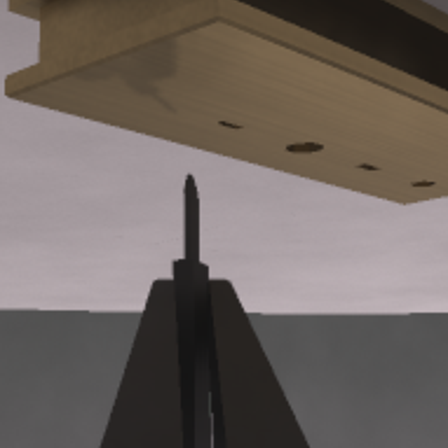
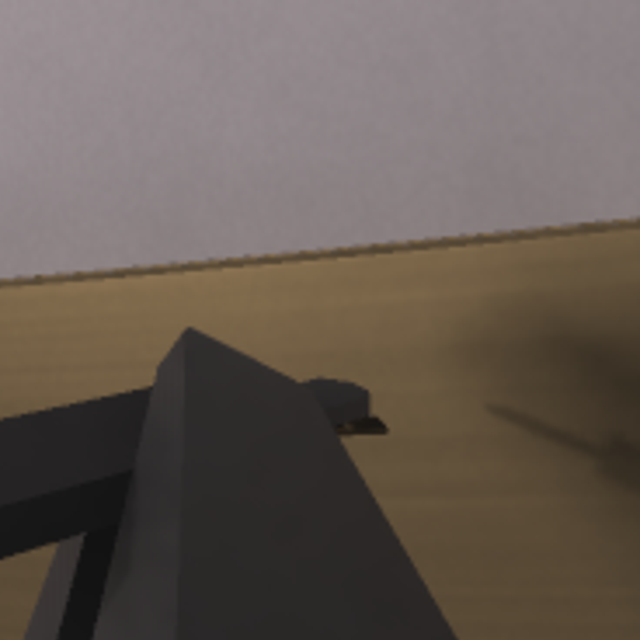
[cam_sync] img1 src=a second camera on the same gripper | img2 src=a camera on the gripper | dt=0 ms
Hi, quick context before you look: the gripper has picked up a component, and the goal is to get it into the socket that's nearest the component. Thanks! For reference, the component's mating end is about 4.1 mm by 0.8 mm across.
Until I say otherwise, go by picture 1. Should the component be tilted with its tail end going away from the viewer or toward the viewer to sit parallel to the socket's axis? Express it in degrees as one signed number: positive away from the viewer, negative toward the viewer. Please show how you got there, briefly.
If it were straight, the component would be seen about 76° from end-on
It's seen about 76° from end-on
Its tail end leans 76 - 76 = 0°
Answer: 0
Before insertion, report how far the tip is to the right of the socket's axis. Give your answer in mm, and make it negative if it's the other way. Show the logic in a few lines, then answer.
Tip at (190, 175), socket at (230, 125)
Gap along the axis ≈ 6.4 mm
Pushed straight in, it lands at (189, 123)
Its miss has a component of 40.5 px to the left
Scale that way ≈ 8.22 px/mm
Offset = 40.5 / 8.22 = 4.9 mm
Answer: -4.9
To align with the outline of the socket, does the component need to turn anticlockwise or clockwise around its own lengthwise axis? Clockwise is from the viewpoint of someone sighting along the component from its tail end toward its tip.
Anticlockwise
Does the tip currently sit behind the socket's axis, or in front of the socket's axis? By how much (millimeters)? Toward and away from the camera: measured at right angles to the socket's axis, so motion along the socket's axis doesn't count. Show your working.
Picture 1: tip at (190, 175), socket at (230, 125)
Picture 2: tip at (358, 388), socket at (355, 426)
Let g be the gap along the axis, d the offset away from picture 1's camera, and s the offset to the right in picture 1
s ≈ -4.9 mm
In picture 1 it looks 5.9 mm out along the axis: 0.96 g + 0.29 d + 0.01 s = 5.9
In picture 2 it looks -1.9 mm across the axis (down is positive): -0.83 d + 0.55 s = -1.9
Solving: g = 6.5 mm, d = -1.0 mm
Answer: 1.0 mm in front
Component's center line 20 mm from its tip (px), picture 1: (191, 341)
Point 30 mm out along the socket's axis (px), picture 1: (234, 371)
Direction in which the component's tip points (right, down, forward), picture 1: [0.00, -0.97, 0.26]
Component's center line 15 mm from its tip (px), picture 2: (207, 430)
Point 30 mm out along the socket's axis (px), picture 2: (34, 526)
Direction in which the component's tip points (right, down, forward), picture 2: [0.60, -0.02, 0.80]
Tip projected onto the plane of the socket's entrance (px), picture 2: (410, 373)
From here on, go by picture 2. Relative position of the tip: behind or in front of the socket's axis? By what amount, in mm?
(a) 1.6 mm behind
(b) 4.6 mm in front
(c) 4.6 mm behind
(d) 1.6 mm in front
b
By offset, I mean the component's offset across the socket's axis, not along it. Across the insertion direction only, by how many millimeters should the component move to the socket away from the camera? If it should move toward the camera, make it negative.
+4.6 mm
